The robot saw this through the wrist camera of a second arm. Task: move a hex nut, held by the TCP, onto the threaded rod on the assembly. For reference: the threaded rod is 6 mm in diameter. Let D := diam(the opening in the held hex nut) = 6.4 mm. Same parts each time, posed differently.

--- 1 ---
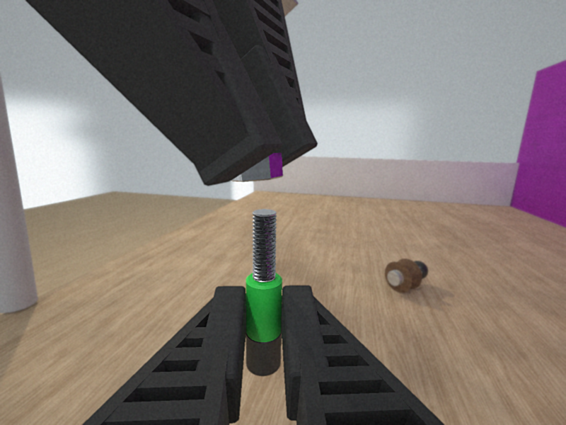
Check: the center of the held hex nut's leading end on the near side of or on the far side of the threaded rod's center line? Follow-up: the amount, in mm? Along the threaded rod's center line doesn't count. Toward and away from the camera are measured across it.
near side, 6 mm

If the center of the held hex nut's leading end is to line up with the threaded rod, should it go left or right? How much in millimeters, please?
right, 2 mm

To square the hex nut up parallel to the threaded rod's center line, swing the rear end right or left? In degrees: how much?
right, 6°

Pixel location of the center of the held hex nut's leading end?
(257, 179)

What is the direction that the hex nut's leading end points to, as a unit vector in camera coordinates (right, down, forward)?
[0.08, 0.98, 0.20]

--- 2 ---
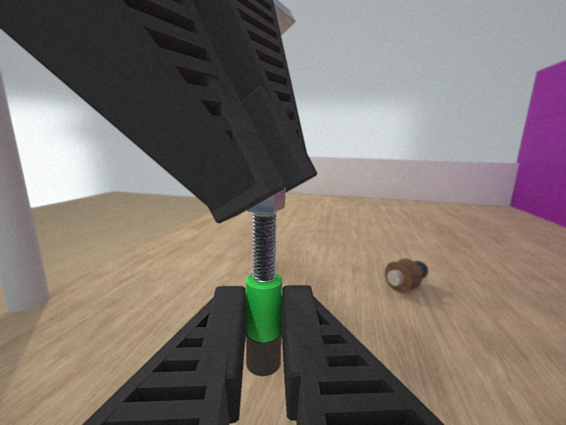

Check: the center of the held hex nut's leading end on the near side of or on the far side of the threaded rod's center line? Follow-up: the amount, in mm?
near side, 2 mm

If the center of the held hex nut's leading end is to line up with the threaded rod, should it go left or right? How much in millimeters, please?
right, 1 mm

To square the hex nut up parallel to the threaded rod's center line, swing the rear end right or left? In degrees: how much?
left, 2°

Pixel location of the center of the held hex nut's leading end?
(261, 208)

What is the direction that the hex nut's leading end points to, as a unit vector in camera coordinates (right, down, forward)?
[-0.06, 0.97, 0.22]

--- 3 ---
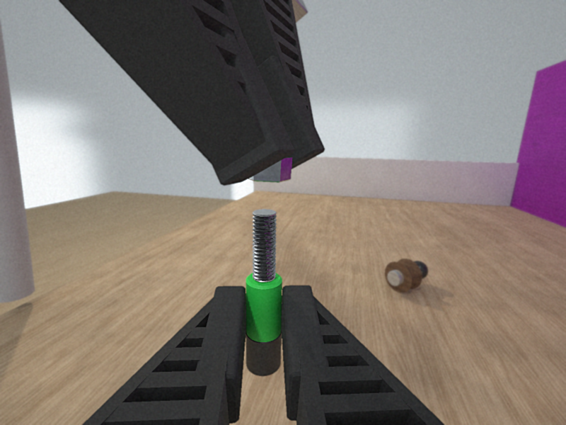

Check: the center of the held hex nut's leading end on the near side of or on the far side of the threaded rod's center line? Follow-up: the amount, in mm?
near side, 1 mm

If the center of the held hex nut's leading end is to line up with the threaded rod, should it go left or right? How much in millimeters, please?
0 mm

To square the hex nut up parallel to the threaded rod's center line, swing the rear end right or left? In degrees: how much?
left, 2°

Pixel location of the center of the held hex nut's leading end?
(266, 178)

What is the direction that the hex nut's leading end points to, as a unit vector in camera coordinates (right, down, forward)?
[-0.06, 0.96, 0.26]
